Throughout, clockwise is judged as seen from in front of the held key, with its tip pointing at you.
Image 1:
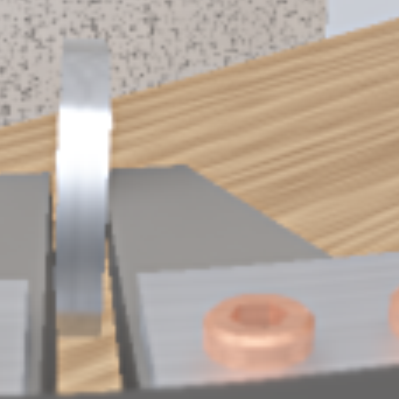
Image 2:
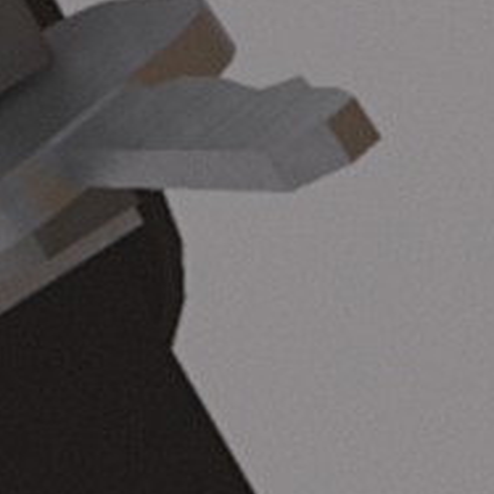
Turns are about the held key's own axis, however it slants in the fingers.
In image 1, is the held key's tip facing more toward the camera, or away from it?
Away

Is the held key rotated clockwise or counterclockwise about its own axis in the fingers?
Counterclockwise
